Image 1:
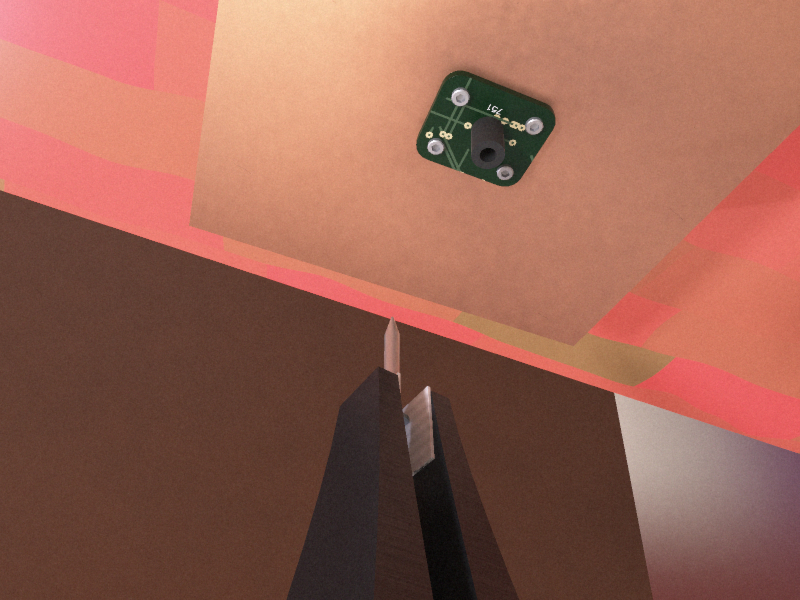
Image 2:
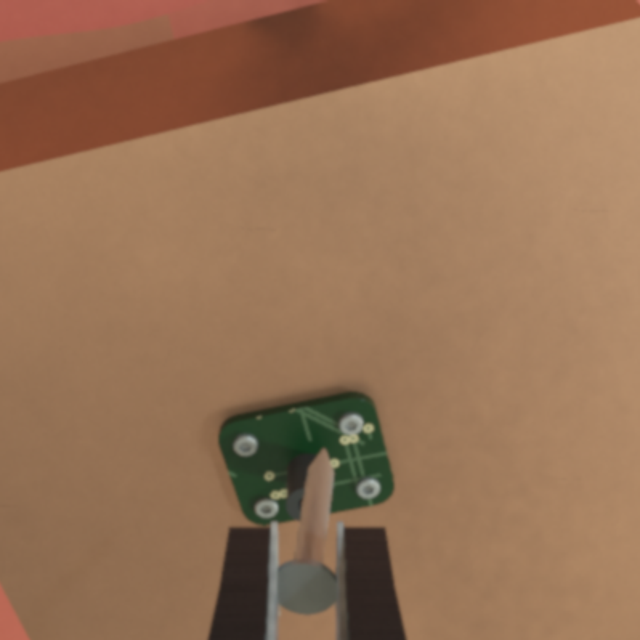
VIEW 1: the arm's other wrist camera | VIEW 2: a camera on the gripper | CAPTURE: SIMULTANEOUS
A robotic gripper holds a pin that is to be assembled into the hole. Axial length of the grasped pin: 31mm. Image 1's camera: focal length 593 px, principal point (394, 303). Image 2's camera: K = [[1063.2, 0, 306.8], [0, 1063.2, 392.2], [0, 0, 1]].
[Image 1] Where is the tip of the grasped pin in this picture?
(392, 316)
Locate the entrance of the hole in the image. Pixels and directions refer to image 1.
(488, 155)
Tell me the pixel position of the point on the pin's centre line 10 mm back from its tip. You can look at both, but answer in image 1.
(392, 348)
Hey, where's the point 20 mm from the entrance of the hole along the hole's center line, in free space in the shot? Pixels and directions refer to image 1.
(489, 203)
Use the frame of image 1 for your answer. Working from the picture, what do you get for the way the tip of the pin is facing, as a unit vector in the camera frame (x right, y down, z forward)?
[0.01, -0.78, 0.62]
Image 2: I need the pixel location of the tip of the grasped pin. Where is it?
(324, 450)
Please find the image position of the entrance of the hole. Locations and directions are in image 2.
(308, 505)
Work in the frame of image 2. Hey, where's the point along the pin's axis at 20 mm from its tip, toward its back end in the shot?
(312, 534)
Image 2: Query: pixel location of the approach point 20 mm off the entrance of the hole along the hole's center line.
(308, 574)
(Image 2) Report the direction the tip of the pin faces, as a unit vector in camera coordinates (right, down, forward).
[0.09, -0.53, 0.84]
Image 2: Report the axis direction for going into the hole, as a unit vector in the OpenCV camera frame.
[0.00, -0.53, 0.85]
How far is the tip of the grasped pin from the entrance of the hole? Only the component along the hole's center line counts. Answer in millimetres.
33.0 mm
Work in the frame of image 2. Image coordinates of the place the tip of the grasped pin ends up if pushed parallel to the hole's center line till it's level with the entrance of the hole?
(321, 343)
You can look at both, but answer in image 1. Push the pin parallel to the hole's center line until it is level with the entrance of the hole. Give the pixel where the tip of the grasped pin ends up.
(402, 233)
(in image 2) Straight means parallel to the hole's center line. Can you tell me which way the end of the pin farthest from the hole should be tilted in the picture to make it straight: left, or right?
Right
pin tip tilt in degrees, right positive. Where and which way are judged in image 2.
5
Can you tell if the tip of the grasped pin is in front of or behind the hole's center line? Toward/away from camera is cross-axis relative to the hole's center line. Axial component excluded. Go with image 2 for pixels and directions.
in front
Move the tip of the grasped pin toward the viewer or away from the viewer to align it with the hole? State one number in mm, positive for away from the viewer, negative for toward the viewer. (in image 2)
36.7
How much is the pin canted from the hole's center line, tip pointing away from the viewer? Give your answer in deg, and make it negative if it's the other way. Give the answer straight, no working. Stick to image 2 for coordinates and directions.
0
